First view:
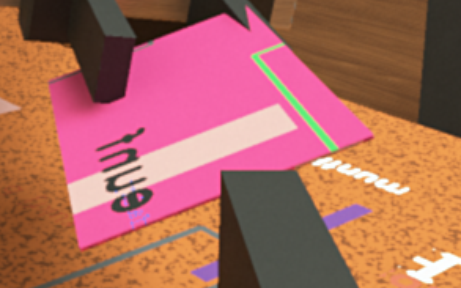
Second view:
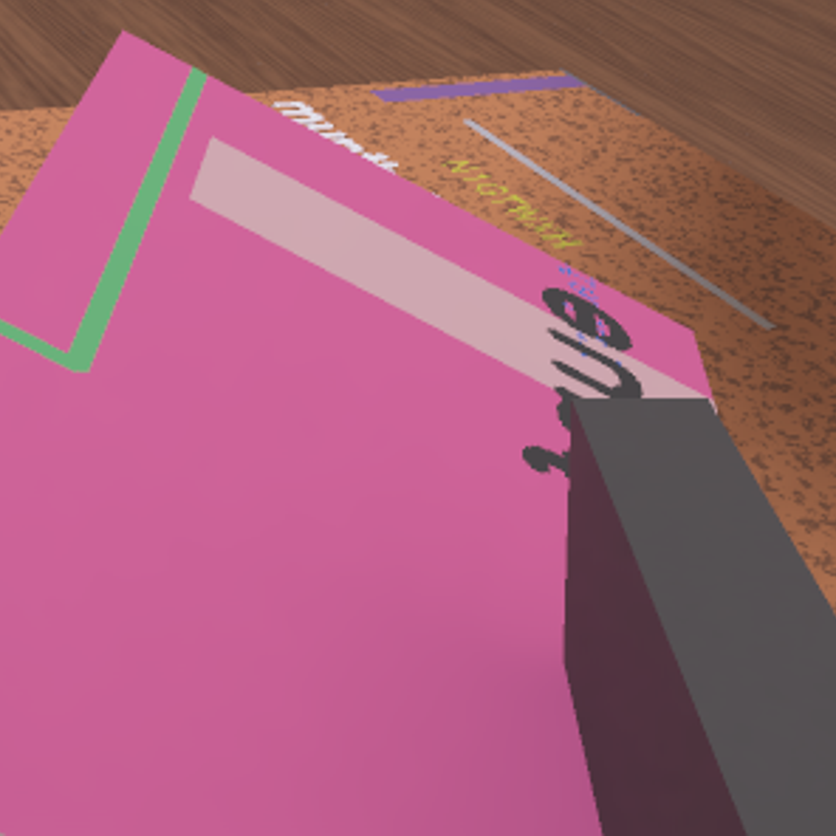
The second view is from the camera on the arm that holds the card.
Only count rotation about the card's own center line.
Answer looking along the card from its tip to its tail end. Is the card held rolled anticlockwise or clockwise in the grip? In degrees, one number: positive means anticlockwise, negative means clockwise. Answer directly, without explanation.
28

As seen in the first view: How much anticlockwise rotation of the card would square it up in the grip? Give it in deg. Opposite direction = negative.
-28

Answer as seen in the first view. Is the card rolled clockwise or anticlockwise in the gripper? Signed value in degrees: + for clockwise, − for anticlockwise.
-28

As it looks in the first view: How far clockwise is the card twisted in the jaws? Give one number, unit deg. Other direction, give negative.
-28

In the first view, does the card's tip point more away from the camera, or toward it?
Toward
